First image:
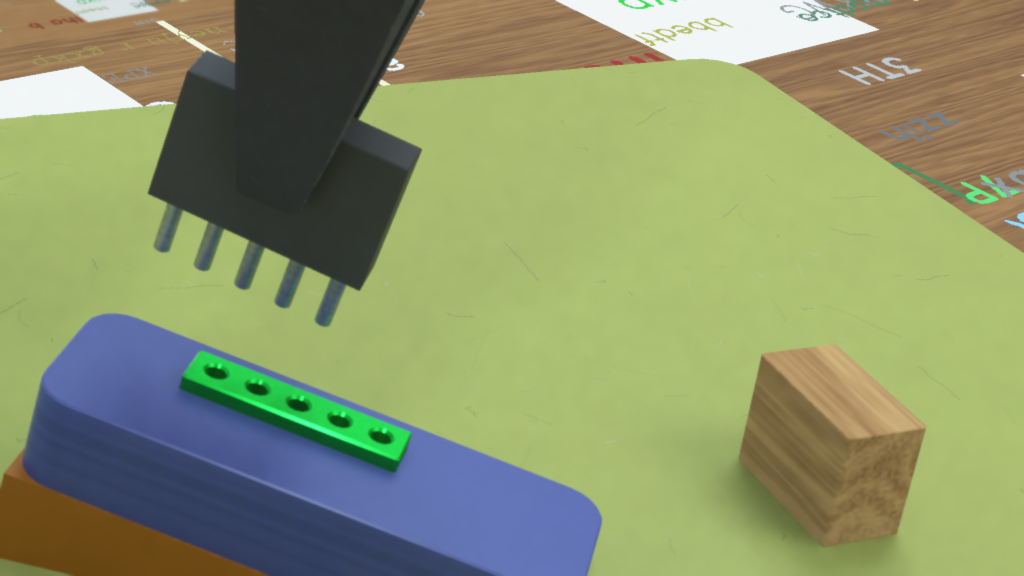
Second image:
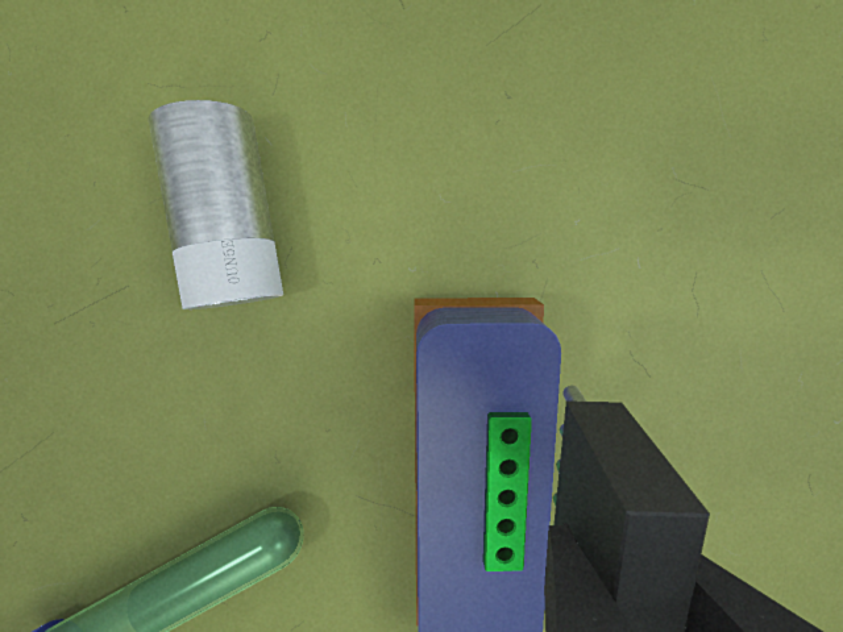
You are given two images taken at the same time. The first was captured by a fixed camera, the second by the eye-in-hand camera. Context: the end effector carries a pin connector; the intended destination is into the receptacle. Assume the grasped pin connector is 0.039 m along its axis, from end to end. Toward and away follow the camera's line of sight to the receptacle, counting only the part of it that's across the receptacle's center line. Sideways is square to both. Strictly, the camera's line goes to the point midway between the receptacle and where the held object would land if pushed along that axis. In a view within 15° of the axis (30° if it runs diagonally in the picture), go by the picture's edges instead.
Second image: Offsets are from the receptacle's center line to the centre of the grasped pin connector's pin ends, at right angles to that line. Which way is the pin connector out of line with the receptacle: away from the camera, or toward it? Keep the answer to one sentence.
It is out of line toward the camera.

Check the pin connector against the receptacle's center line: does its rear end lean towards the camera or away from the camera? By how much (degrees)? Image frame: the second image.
away, 2 deg

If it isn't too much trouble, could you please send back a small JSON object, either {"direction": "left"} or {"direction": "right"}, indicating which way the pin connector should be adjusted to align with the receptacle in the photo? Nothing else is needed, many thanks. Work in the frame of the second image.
{"direction": "left"}

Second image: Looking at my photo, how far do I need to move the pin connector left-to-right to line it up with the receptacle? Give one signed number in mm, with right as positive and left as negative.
-14.3 mm

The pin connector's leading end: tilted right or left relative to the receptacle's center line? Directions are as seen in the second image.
right

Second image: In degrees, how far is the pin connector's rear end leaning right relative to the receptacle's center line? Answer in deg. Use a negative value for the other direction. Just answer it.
-5
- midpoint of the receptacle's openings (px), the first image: (298, 403)
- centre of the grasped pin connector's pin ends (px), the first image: (242, 284)
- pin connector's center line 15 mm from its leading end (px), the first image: (266, 219)
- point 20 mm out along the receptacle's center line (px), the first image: (327, 313)
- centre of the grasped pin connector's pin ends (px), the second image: (563, 464)
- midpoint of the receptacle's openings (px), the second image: (507, 498)
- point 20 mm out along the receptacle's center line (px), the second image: (527, 559)
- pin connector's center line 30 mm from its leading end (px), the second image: (617, 592)
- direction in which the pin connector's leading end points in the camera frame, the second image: [0.05, -0.29, 0.96]
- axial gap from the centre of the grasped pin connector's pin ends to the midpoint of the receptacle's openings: 14.3 mm
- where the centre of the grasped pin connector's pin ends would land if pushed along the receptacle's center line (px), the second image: (544, 431)
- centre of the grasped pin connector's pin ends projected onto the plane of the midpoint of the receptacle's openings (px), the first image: (223, 348)

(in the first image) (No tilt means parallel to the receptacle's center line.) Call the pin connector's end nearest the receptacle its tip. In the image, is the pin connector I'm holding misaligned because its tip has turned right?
No

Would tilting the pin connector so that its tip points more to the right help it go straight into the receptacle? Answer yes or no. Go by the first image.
yes
